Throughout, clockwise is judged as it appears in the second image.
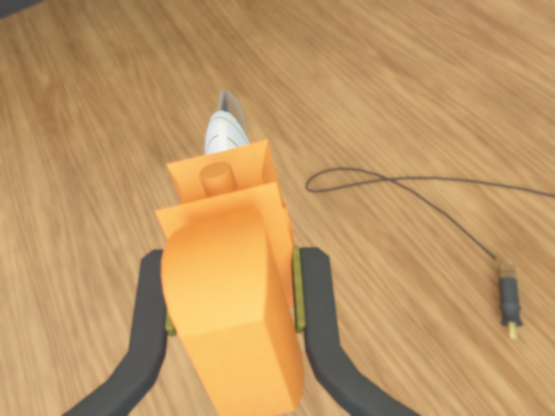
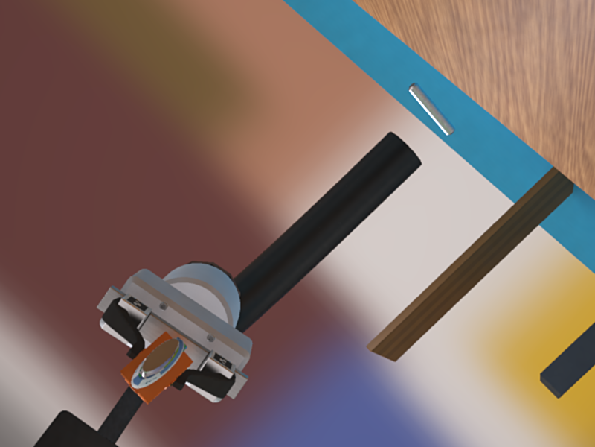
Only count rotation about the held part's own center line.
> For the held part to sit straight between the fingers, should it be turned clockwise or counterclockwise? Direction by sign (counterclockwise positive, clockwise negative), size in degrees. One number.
14
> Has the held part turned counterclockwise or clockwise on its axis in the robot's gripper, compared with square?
Clockwise
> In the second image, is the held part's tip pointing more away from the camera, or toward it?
Toward
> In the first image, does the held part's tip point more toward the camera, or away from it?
Away
